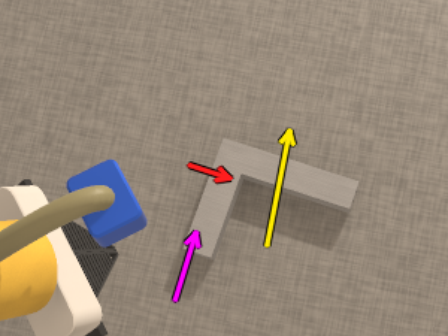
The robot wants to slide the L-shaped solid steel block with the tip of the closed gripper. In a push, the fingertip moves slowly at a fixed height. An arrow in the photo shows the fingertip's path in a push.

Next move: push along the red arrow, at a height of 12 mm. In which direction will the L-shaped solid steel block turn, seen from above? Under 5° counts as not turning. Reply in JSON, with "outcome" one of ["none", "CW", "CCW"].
{"outcome": "none"}
